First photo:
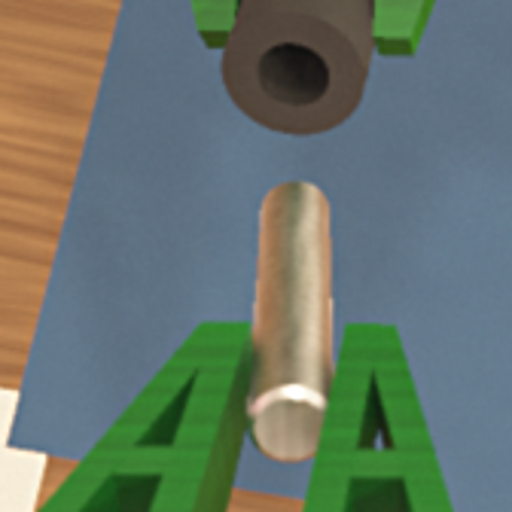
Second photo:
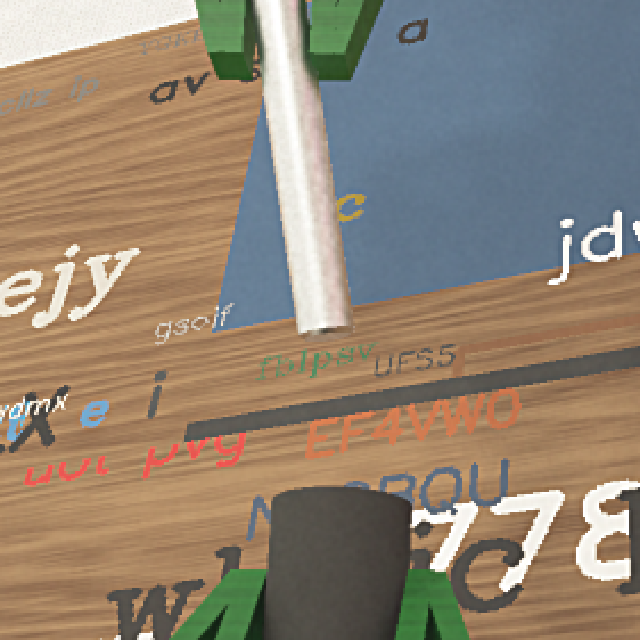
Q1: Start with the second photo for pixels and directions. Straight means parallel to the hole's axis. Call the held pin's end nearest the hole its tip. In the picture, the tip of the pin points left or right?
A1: right
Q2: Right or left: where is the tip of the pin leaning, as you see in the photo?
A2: right
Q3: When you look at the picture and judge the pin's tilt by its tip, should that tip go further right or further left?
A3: The tip should go further left.
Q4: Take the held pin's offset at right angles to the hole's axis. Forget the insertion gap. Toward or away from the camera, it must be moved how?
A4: Toward the camera
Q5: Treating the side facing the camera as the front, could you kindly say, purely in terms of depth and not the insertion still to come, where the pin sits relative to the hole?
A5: Behind it
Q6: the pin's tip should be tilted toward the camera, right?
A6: yes
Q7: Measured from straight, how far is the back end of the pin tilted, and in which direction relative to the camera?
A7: 11°, toward the camera
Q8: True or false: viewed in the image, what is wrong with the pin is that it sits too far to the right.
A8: False
